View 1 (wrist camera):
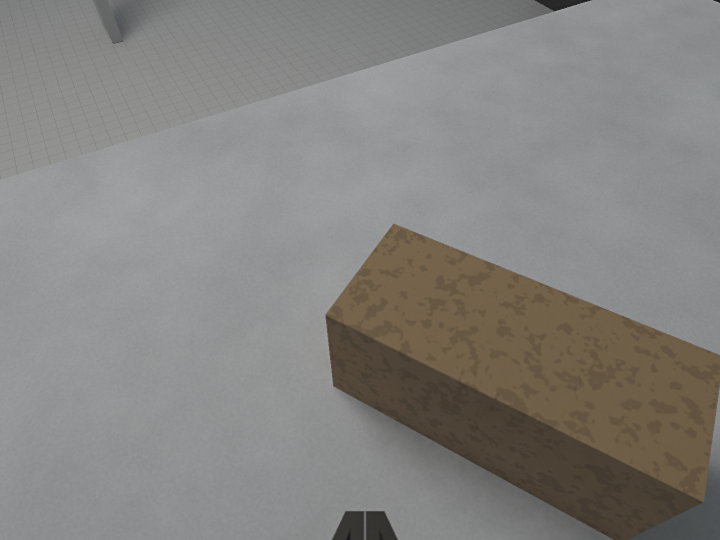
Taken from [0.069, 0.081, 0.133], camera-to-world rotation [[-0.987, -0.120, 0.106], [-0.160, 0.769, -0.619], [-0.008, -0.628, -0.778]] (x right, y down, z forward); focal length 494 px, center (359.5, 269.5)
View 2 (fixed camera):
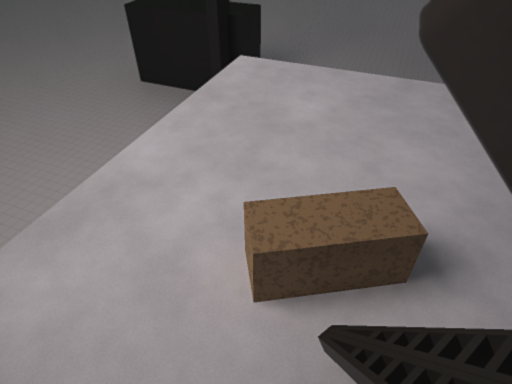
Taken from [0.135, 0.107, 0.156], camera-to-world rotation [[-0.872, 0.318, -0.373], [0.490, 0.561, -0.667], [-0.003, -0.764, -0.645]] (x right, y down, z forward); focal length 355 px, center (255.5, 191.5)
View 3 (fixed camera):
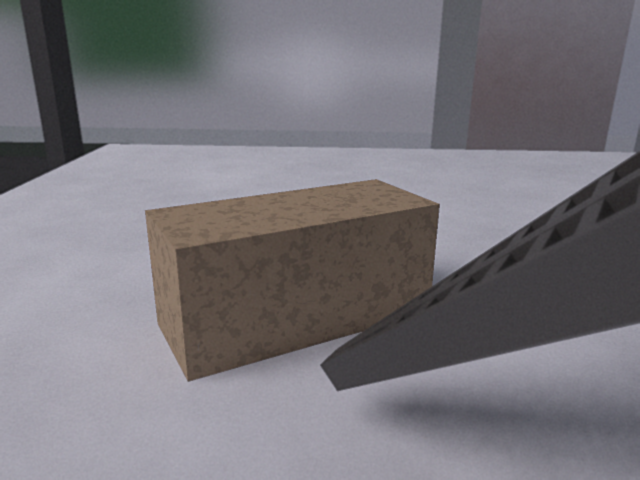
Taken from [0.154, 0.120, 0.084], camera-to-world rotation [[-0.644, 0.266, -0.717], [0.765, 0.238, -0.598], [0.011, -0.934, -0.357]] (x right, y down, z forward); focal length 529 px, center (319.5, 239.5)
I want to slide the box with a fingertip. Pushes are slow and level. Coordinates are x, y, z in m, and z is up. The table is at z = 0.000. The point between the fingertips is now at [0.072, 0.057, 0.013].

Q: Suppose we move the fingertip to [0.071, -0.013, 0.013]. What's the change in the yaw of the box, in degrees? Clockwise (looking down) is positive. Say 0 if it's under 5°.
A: 41

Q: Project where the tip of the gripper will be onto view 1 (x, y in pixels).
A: [402, 278]

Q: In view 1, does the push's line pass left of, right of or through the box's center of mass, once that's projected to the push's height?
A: Left of it
